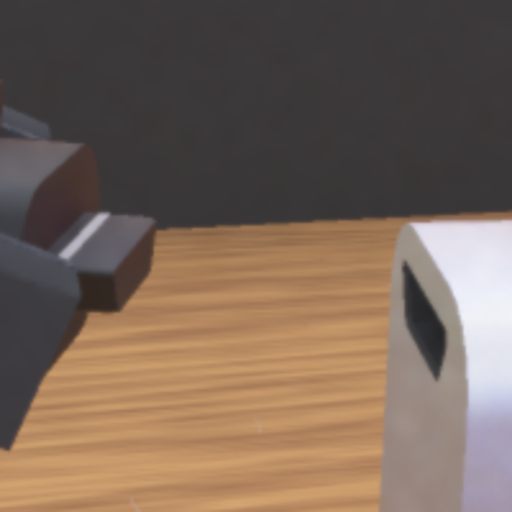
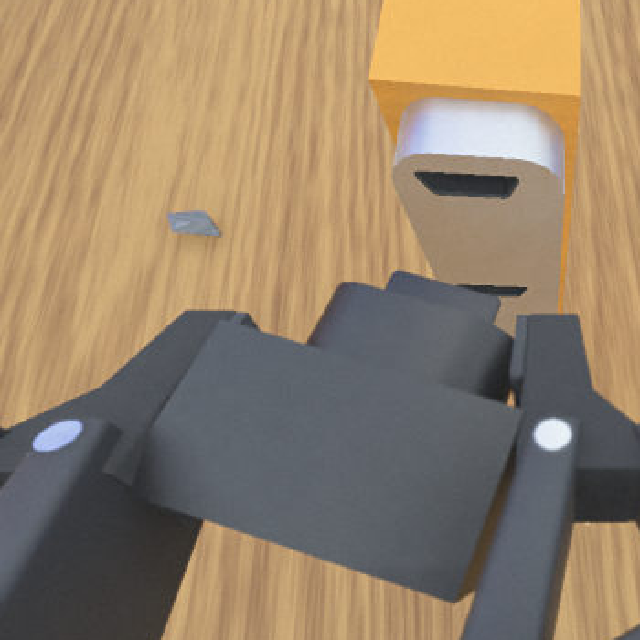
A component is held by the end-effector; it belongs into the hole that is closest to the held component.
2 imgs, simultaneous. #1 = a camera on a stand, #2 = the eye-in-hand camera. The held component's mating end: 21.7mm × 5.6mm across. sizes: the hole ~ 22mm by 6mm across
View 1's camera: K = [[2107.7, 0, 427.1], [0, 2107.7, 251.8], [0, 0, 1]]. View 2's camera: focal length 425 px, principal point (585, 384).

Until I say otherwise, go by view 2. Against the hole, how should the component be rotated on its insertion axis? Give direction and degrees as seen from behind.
Clockwise 4°
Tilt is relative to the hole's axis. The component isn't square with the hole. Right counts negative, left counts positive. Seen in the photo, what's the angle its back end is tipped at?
17°
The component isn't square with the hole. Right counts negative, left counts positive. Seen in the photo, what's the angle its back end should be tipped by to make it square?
-17°
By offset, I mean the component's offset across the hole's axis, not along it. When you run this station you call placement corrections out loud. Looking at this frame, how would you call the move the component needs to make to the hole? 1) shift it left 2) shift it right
2
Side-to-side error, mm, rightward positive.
-2 mm
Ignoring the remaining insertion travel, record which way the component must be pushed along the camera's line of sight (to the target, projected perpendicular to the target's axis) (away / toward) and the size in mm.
Away, 7 mm
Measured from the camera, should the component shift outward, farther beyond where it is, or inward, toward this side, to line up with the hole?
Outward
